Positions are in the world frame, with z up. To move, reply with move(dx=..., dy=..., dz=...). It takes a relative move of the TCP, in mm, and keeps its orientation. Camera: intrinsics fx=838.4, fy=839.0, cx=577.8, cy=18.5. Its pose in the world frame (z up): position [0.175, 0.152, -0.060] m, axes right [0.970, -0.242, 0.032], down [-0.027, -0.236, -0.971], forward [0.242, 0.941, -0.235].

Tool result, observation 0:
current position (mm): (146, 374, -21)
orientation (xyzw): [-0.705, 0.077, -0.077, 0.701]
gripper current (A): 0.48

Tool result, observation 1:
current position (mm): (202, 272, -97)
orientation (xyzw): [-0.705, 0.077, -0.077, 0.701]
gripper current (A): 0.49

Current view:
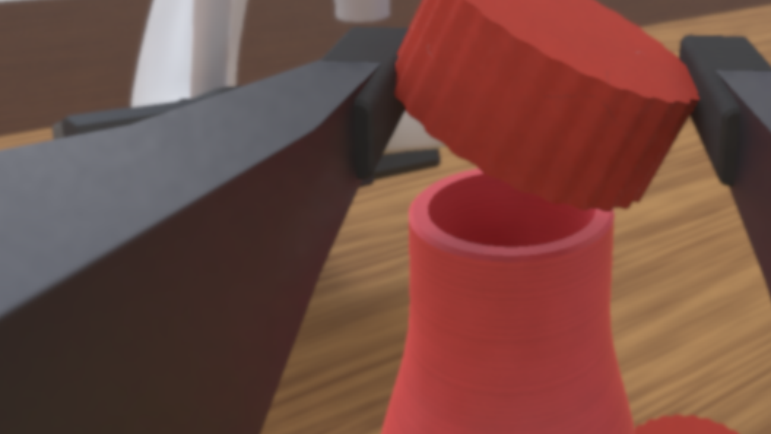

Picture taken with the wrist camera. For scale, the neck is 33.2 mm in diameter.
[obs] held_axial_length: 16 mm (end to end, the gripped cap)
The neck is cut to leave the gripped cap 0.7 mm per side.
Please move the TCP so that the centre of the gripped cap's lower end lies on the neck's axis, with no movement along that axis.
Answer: move(dx=2, dy=15, dz=0)
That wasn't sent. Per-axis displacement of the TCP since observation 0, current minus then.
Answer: (56, -102, -76)
